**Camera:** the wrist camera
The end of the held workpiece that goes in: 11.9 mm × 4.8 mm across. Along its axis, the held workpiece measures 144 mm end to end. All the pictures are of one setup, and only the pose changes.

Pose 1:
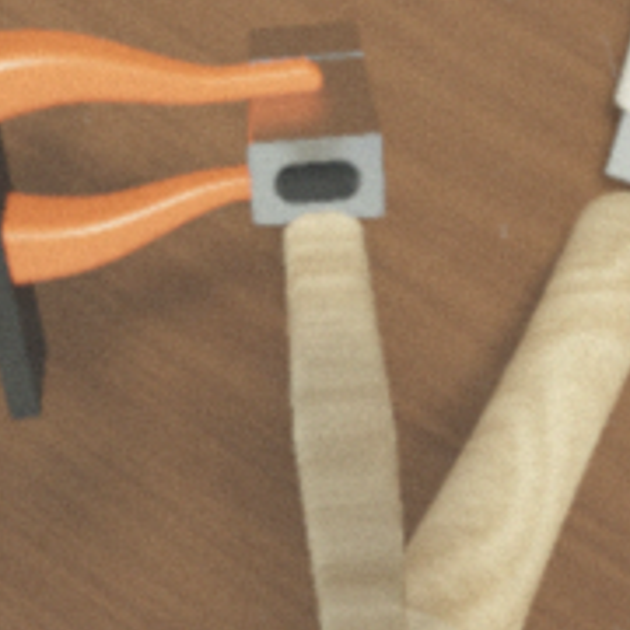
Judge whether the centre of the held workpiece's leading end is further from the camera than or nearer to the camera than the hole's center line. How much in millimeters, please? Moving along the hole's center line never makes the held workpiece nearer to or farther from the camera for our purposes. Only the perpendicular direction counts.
0.0 mm

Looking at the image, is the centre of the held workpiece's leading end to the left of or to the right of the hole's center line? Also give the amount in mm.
0.0 mm
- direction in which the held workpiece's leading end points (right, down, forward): [-0.01, -0.51, 0.86]

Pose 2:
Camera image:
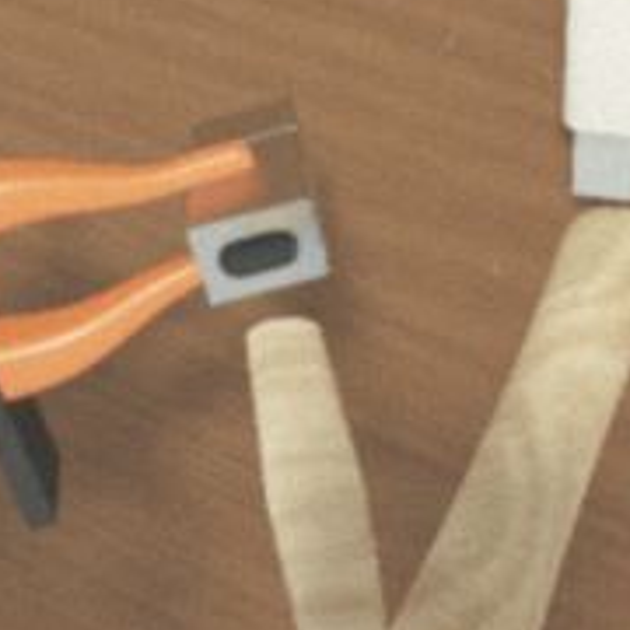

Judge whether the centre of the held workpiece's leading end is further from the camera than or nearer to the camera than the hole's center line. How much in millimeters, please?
5.1 mm further

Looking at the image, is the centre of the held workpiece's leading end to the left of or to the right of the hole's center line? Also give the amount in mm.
3.1 mm right
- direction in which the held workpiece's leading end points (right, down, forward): [-0.07, -0.33, 0.94]
